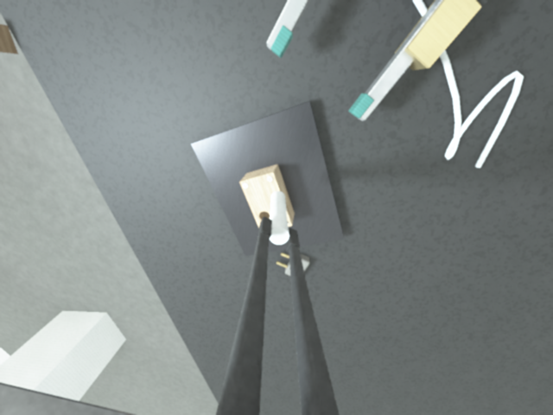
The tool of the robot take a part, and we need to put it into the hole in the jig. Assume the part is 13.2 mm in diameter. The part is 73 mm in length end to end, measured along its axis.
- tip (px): [278, 197]
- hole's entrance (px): [264, 216]
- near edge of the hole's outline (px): [266, 211]
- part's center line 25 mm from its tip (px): [278, 207]
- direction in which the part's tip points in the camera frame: [0.00, -0.40, 0.92]
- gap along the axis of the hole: 28.0 mm
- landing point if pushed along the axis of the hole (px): [282, 186]
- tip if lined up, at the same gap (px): [259, 229]
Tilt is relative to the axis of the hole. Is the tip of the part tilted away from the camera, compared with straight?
Yes
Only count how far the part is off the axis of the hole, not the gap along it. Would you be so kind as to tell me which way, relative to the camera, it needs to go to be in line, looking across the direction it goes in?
Away from the camera
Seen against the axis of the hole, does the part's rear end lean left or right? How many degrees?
7° right
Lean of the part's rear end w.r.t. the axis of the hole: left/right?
right
